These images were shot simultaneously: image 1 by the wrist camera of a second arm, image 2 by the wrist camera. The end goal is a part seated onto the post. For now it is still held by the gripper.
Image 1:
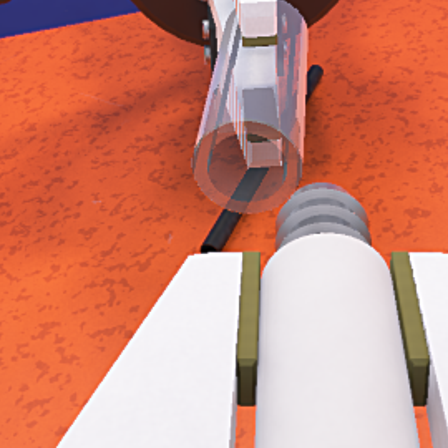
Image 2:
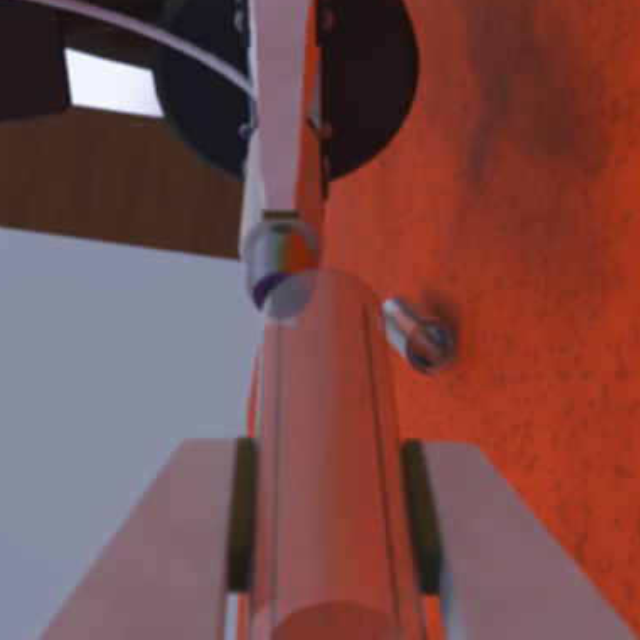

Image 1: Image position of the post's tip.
[321, 212]
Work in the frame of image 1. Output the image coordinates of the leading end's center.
[247, 168]
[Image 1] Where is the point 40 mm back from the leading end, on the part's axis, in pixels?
[262, 58]
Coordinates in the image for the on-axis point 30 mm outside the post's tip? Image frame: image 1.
[313, 105]
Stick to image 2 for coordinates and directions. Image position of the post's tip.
[280, 295]
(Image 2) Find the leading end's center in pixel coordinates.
[322, 317]
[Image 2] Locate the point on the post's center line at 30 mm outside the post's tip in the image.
[278, 415]
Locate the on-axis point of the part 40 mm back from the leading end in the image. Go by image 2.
[332, 547]
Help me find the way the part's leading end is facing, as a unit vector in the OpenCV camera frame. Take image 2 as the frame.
[0.00, -0.47, 0.88]
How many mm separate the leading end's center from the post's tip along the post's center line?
21.4 mm
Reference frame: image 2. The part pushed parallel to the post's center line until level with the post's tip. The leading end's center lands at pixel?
[319, 241]
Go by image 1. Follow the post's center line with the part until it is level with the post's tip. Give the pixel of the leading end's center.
[241, 253]
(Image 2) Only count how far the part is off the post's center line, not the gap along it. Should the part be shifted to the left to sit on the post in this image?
Yes
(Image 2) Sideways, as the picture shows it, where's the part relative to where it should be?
Too far right
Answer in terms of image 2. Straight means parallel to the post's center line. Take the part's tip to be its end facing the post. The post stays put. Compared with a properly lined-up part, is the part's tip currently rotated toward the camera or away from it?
The tip is rotated 2.6° toward the camera.
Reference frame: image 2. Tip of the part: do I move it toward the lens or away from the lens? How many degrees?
Away from the lens, 2.6°
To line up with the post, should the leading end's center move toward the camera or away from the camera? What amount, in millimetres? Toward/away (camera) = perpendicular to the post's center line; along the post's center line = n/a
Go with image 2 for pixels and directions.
Away, 11.4 mm
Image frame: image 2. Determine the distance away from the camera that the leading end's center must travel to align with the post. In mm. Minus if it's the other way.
11.4
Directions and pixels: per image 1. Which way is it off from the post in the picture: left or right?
Left
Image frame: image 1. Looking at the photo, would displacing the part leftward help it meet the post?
No
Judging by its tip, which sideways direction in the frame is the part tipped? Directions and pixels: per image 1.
Left
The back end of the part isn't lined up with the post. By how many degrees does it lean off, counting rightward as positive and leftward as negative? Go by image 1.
+2.6°
